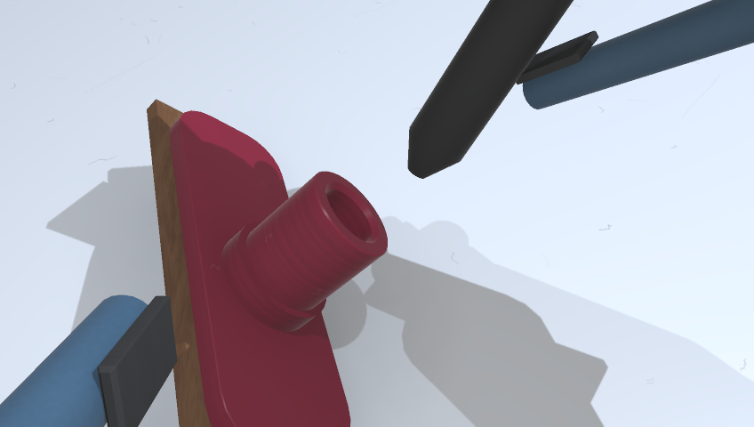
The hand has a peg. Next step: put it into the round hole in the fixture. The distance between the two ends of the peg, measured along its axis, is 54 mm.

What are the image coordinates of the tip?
(416, 172)
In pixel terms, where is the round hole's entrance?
(353, 211)
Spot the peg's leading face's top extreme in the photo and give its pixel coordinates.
(408, 166)
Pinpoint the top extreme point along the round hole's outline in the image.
(332, 186)
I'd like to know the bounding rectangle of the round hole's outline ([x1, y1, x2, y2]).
[330, 186, 375, 238]
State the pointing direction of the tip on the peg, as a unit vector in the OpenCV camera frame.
[-0.50, 0.75, 0.44]
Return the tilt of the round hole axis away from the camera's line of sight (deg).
66.4 degrees
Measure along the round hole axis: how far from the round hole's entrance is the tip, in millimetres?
15.1 mm
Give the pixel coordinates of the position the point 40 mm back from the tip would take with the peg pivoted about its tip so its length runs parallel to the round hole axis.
(550, 63)
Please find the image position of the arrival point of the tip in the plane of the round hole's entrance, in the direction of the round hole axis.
(372, 207)
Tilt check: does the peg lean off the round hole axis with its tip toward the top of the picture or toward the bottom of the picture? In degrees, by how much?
Down, 16.2 degrees
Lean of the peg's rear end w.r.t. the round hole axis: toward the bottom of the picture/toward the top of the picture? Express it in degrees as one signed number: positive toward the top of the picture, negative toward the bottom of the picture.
16.2
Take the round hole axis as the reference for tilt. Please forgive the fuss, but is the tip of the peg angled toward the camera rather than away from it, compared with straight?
No
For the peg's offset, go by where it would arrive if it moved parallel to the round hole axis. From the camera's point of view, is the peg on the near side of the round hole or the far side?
The far side.
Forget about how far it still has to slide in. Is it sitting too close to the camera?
No
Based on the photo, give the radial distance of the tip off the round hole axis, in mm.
11.5 mm
